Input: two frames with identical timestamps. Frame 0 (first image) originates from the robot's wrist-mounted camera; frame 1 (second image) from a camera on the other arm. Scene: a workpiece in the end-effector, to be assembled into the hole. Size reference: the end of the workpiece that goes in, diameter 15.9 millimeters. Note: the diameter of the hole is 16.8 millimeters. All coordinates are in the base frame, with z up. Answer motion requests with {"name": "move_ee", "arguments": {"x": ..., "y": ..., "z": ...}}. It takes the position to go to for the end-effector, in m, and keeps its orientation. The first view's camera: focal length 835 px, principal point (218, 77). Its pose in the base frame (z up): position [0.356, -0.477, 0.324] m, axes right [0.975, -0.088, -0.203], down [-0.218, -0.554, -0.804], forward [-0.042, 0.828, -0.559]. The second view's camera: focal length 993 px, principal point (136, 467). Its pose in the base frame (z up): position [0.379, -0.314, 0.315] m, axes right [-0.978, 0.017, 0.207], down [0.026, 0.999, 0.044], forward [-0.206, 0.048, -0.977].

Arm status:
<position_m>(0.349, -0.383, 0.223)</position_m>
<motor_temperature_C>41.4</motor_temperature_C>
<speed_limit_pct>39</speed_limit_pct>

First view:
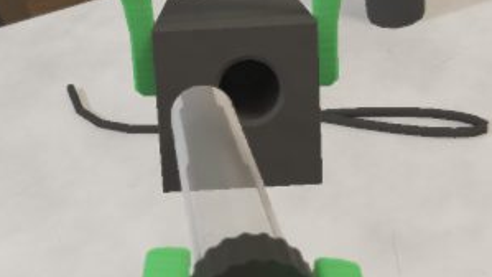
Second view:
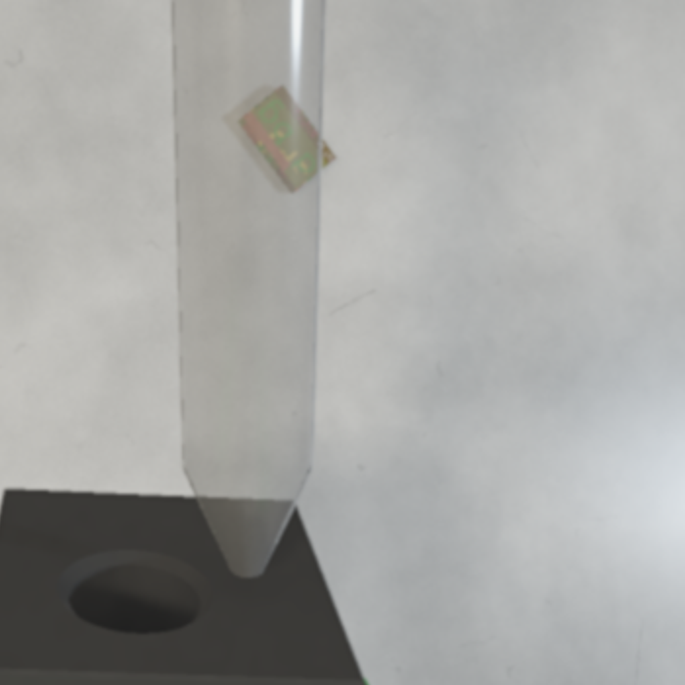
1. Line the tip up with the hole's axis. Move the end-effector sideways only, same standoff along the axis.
{"name": "move_ee", "arguments": {"x": 0.363, "y": -0.384, "z": 0.221}}
